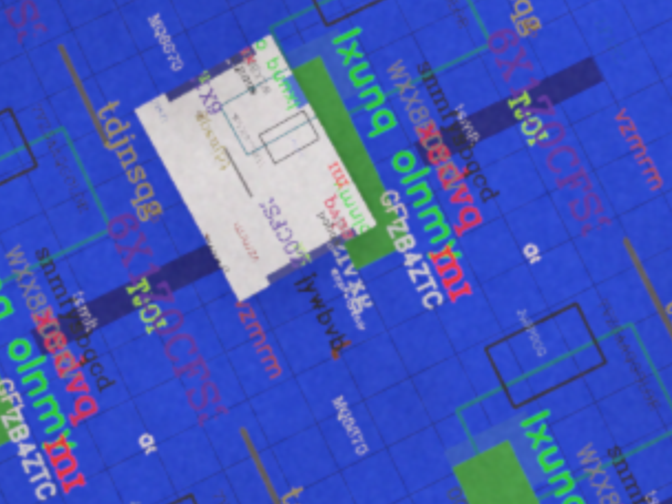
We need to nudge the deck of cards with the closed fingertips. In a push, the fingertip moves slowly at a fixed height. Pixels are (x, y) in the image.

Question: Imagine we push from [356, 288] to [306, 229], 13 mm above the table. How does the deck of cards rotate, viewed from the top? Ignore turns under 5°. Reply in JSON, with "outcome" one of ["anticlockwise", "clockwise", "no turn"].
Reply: {"outcome": "no turn"}
